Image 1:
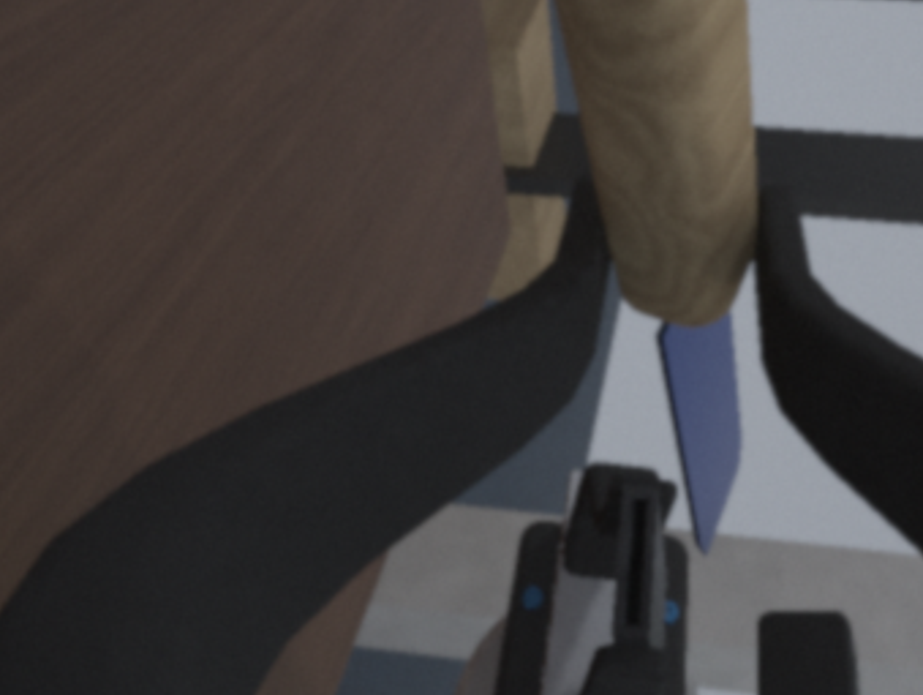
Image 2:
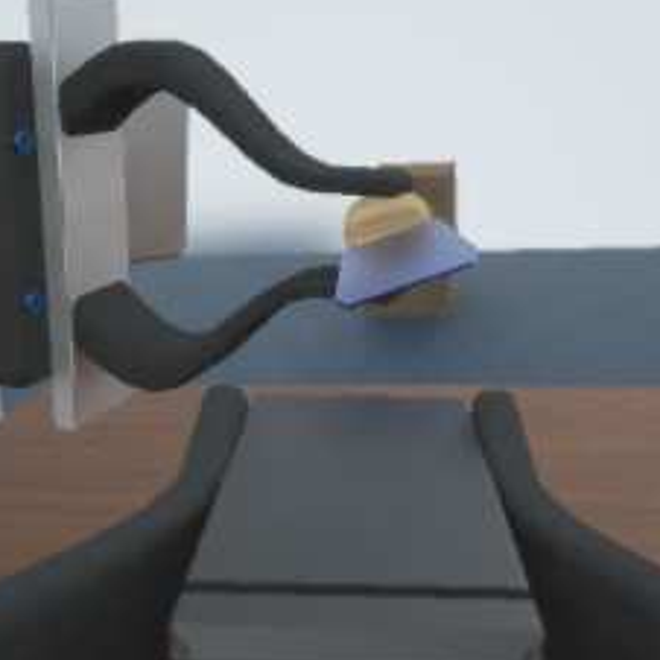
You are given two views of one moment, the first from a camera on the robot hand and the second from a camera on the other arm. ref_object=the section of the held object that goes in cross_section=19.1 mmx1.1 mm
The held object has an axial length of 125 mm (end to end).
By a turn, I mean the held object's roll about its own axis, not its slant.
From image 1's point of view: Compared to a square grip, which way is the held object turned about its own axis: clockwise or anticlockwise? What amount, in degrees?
clockwise, 20°
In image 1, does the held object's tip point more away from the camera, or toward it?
away
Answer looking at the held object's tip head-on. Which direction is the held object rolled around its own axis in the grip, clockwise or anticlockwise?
anticlockwise
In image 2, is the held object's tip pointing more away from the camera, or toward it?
toward
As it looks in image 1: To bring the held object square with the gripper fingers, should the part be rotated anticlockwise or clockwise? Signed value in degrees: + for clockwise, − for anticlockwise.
-20
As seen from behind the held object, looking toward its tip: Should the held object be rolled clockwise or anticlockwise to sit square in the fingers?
anticlockwise
